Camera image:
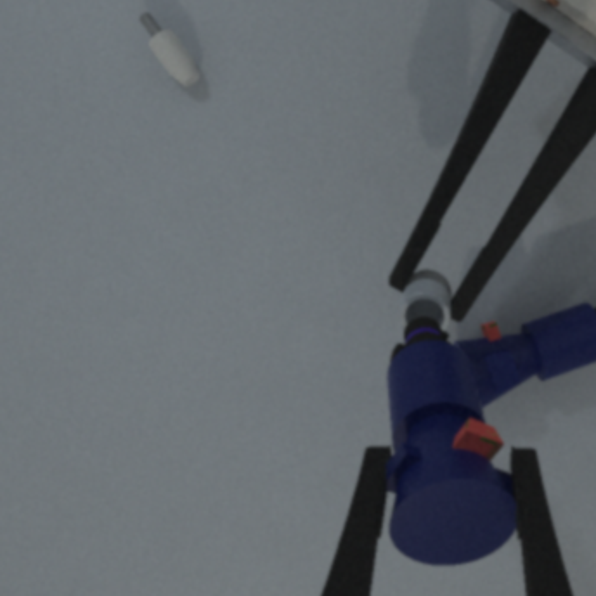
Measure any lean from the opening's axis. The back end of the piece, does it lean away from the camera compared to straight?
Yes

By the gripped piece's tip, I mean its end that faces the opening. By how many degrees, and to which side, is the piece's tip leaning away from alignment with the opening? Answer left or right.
9 degrees, left

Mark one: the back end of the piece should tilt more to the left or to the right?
left

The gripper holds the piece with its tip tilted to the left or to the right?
The tip is tilted to the left.

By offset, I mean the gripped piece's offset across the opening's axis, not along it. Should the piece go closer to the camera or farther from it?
Closer
